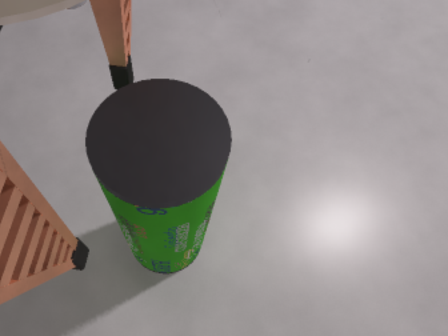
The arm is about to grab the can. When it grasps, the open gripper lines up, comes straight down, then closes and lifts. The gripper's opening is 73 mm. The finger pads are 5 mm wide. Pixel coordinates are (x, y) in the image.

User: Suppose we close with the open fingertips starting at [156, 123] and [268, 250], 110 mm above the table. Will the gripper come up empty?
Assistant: Yes
